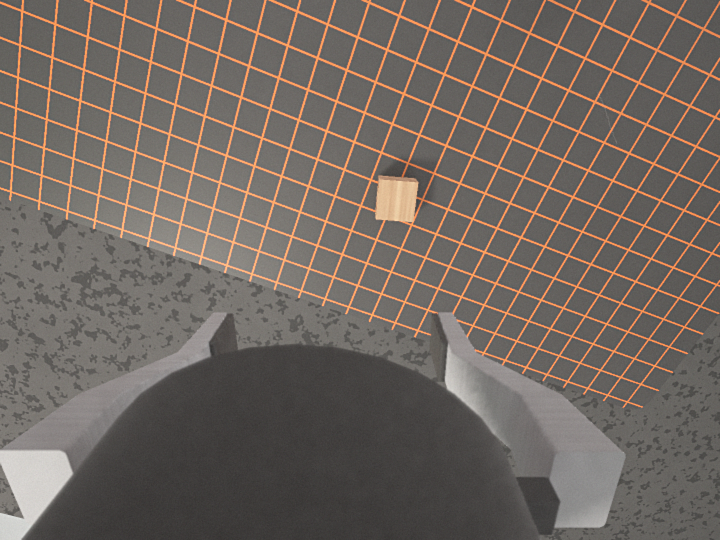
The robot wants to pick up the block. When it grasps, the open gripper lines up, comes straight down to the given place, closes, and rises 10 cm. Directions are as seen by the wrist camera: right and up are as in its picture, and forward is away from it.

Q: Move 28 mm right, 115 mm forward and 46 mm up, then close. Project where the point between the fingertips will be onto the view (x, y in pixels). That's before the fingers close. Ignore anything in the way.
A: [392, 226]

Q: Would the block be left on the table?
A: Yes
